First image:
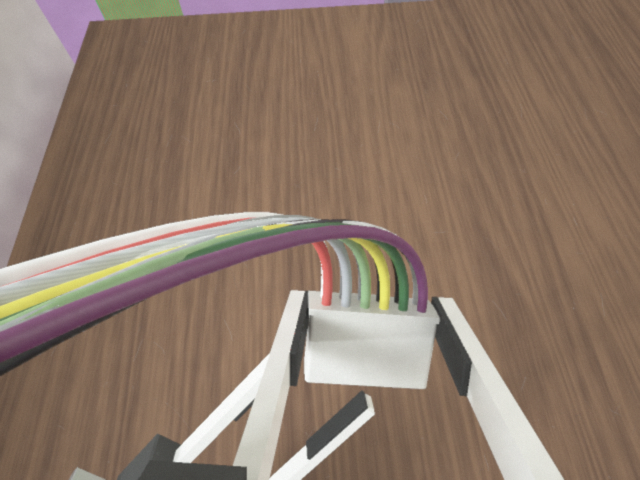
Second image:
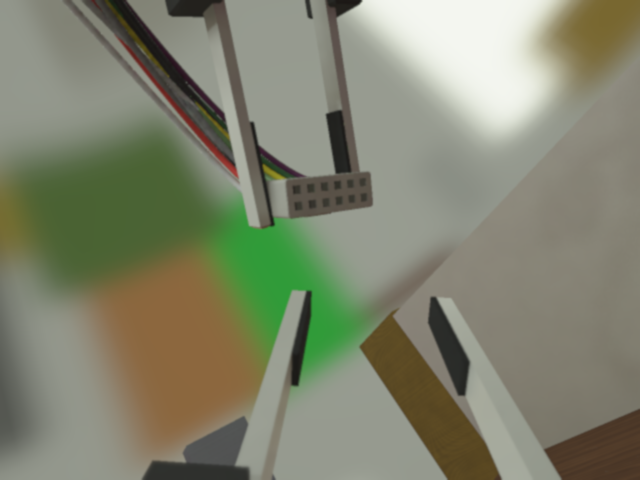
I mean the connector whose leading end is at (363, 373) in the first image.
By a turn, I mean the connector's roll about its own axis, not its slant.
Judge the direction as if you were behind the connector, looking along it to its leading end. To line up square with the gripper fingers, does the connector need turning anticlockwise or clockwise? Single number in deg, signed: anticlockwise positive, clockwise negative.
-6.2
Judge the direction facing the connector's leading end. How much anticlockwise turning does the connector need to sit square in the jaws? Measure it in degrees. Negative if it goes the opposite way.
6.2
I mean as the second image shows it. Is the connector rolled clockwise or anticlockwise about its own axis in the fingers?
clockwise
